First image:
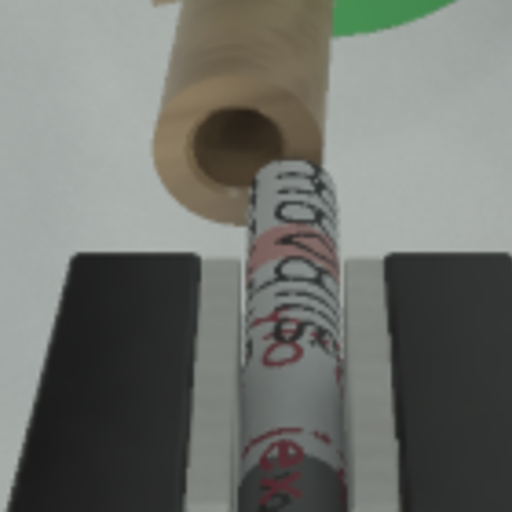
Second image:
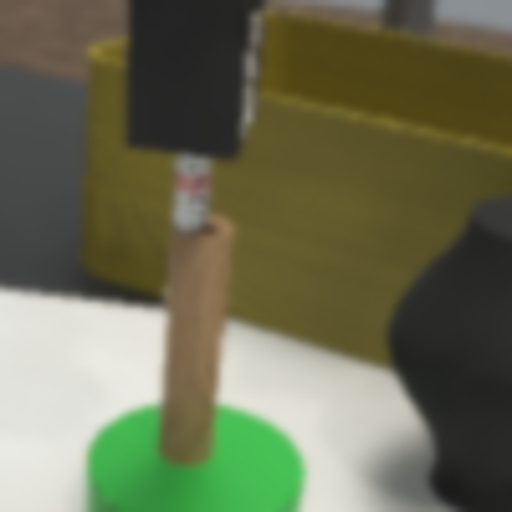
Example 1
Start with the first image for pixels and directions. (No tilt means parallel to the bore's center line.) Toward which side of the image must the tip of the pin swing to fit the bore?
Right
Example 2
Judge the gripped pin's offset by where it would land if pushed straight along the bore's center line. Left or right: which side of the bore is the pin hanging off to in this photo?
right
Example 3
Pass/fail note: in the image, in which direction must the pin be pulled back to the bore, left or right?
Left
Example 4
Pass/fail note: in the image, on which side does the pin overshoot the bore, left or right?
Right
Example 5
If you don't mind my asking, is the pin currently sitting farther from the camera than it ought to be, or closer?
farther
